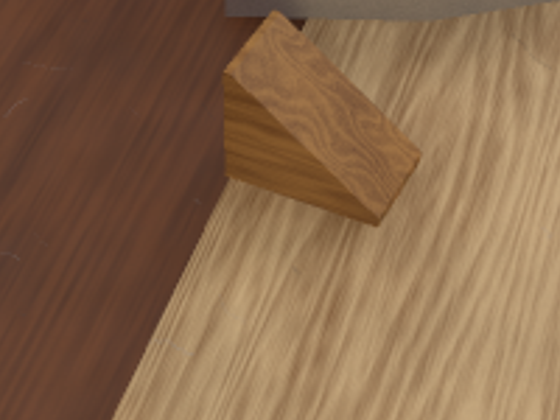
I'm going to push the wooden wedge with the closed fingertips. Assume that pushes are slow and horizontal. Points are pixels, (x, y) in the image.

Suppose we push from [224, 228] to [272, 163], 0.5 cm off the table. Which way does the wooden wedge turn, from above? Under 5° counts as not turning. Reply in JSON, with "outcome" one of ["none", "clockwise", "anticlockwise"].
{"outcome": "clockwise"}
